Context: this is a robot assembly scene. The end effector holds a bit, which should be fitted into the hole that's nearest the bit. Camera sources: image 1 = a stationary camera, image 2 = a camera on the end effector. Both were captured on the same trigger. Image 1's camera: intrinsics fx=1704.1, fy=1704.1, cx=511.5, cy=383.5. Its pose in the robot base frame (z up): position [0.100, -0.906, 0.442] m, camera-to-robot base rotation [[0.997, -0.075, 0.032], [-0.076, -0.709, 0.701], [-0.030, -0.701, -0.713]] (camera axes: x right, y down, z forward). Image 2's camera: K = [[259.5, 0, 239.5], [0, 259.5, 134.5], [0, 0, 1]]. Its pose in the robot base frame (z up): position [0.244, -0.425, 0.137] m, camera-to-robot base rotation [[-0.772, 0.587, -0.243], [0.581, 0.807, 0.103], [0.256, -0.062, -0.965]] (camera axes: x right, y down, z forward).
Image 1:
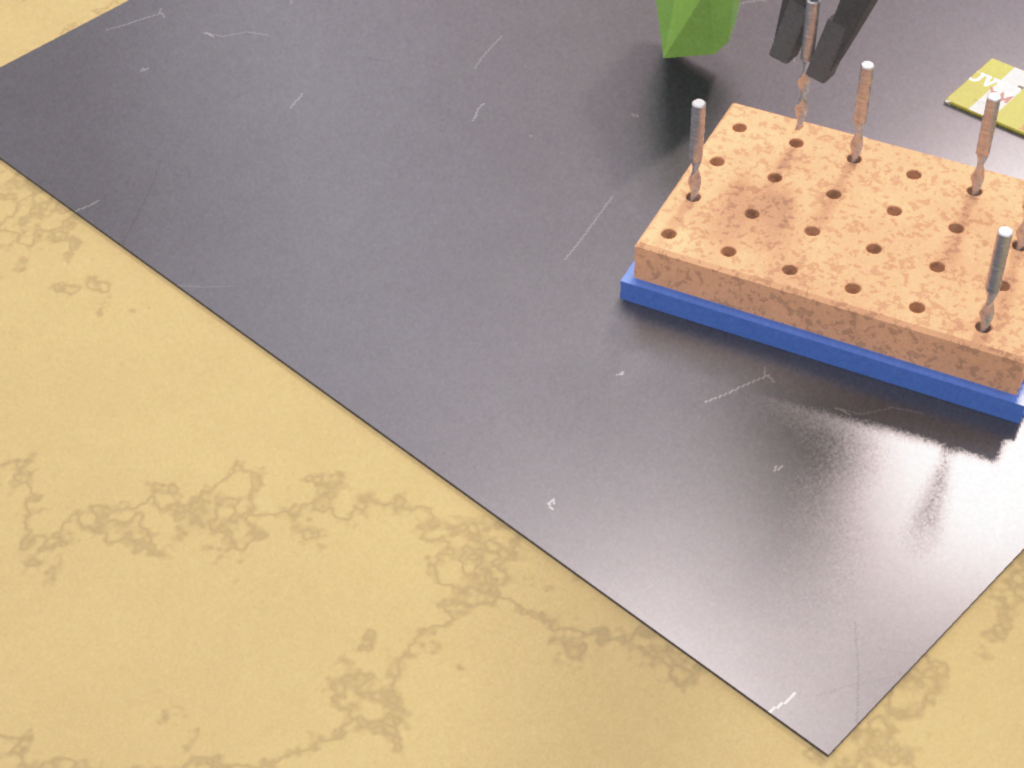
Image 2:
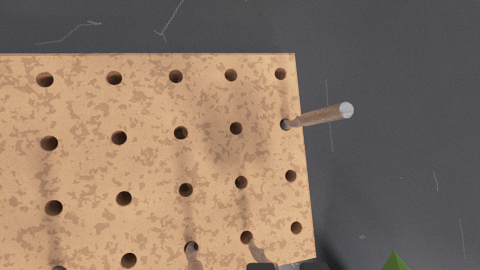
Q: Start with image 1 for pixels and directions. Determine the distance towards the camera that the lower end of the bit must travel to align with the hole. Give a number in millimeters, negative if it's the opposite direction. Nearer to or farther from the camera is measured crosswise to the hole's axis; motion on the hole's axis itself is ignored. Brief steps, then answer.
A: Image 1: leading end at [799, 127], hole at [796, 142]
Image 2: leading end at [251, 244], hole at [246, 237]
Let g be the gap along the axis, d the offset away from image 1's camera, and s the offset to the right in image 1
s ≈ 0.4 mm
In image 1 it looks 6.0 mm out along the axis: 0.8 g + 0.6 d = 6.0
In image 2 it looks 3.1 mm out along the axis: 0.41 g + 0.86 d - 0.3 s = 3.1
Solving: g = 7.3 mm, d = 0.3 mm
Answer: 0.3
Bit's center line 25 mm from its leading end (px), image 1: [805, 74]
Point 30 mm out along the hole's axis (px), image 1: [803, 79]
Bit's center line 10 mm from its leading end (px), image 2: [259, 253]
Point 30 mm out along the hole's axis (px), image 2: [272, 267]
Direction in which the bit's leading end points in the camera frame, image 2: [-0.25, 0.06, 0.97]
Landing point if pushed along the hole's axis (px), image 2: [246, 238]
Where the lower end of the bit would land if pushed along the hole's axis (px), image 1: [797, 142]
